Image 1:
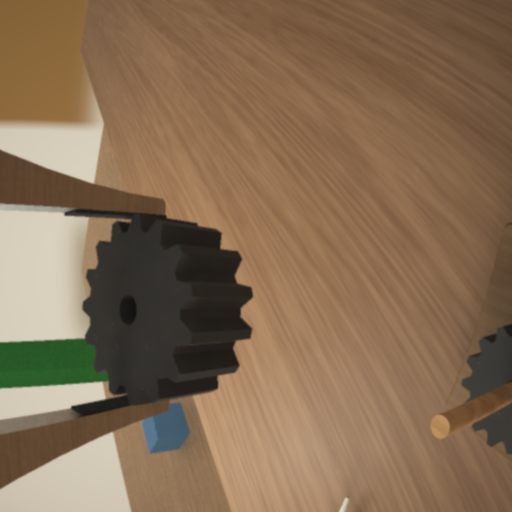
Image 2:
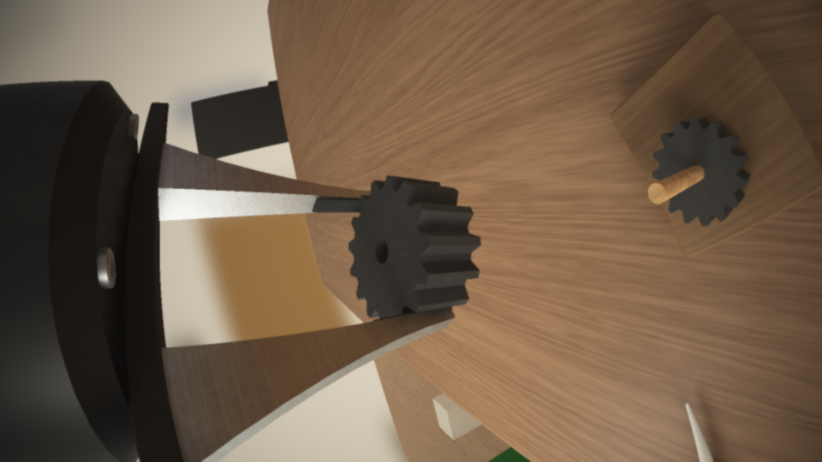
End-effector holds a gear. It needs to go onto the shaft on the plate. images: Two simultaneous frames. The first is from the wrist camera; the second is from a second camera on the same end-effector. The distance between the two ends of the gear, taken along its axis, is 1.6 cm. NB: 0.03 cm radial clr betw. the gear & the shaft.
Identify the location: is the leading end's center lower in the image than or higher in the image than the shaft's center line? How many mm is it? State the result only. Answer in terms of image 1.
Higher, 36.7 mm

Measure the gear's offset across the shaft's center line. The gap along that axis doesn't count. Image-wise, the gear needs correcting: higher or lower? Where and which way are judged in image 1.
Lower

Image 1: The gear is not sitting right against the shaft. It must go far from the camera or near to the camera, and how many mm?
Near to the camera, by 24.7 mm.

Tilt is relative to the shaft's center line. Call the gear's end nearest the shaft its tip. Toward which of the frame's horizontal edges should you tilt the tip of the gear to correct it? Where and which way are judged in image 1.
Toward the bottom edge

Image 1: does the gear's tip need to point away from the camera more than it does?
no

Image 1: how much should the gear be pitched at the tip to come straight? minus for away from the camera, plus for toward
+19.5°
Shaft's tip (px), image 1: (440, 426)
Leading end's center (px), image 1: (186, 309)
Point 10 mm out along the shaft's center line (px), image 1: (414, 438)
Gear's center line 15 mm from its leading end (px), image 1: (131, 309)
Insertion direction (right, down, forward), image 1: [0.94, -0.03, 0.33]
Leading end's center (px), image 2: (430, 251)
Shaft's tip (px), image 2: (656, 193)
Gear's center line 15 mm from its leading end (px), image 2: (384, 251)
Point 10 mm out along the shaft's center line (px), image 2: (641, 201)
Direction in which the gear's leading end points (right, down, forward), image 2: [0.81, 0.02, 0.58]
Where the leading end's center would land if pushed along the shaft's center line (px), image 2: (545, 211)
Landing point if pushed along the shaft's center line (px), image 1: (346, 298)
